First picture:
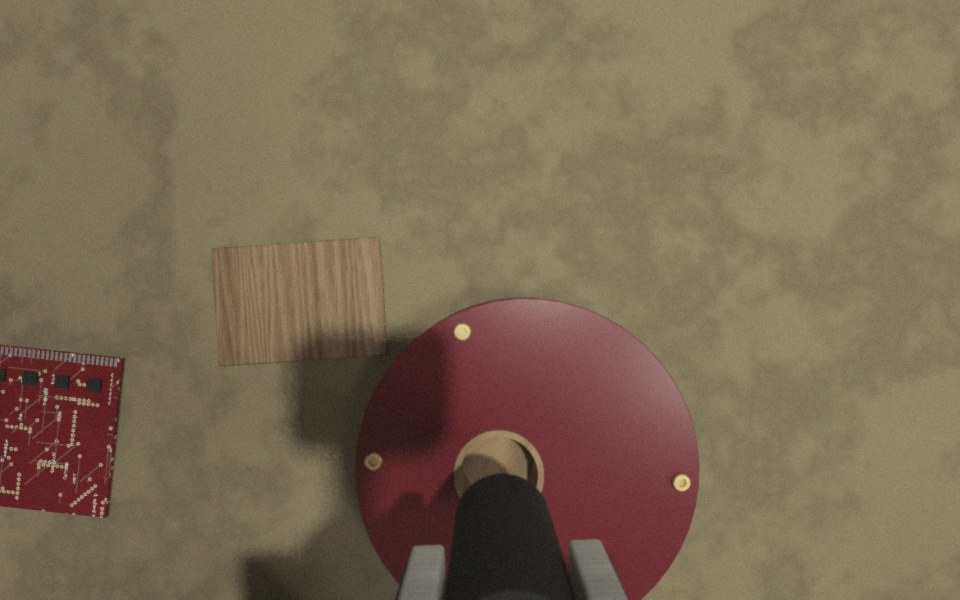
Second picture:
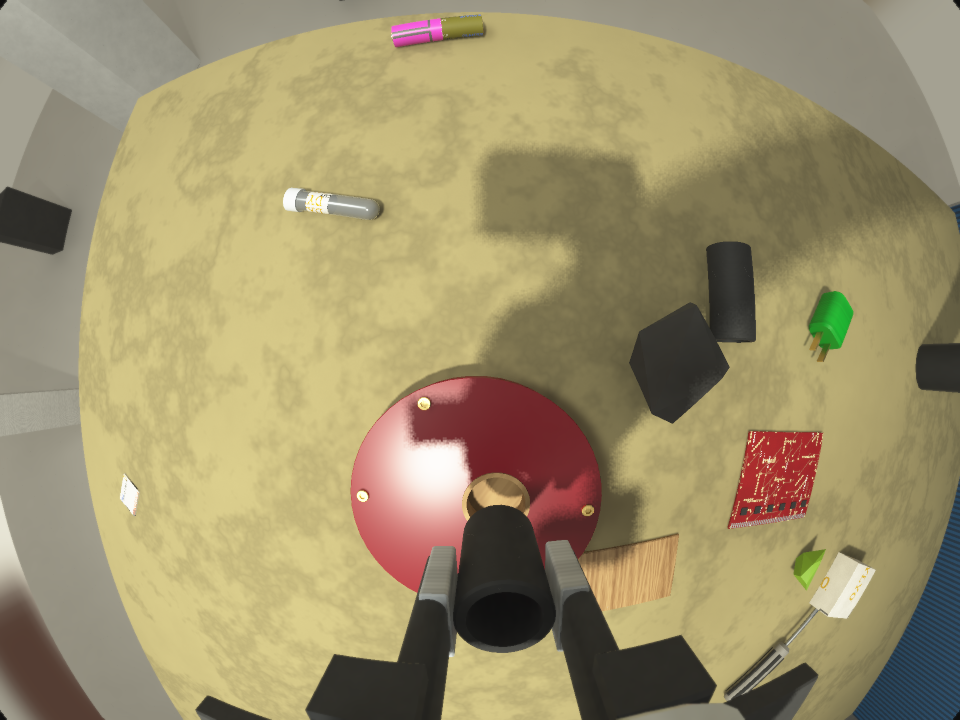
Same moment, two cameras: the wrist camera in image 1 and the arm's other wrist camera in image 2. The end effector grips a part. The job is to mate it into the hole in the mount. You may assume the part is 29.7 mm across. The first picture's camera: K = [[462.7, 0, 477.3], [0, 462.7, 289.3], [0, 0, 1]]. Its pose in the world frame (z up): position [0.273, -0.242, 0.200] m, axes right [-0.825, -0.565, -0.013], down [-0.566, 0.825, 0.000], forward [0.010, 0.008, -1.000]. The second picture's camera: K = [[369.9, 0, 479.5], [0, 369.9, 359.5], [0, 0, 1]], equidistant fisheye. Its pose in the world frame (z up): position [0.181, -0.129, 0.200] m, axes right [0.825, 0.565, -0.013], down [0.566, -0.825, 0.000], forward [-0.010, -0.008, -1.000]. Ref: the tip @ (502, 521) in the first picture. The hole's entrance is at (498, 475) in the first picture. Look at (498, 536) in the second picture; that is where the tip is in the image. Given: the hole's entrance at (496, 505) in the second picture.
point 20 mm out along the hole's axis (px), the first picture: (500, 499)
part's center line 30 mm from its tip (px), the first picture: (507, 582)
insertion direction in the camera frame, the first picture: [0.01, 0.00, 1.00]
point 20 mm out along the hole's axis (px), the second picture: (497, 521)
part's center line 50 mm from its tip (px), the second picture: (503, 607)
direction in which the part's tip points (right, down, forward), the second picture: [0.01, 0.00, 1.00]
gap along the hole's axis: 35.4 mm
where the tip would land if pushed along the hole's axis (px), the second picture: (496, 505)
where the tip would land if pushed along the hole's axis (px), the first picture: (498, 475)
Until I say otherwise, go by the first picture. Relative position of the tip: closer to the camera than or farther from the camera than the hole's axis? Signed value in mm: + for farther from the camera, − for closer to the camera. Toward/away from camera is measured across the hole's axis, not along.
-0.1
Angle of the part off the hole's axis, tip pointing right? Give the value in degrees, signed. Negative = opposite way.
0.0
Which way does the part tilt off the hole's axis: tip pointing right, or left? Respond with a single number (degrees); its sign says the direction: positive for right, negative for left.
0.0
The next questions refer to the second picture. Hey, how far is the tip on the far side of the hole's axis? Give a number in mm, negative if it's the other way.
0.1
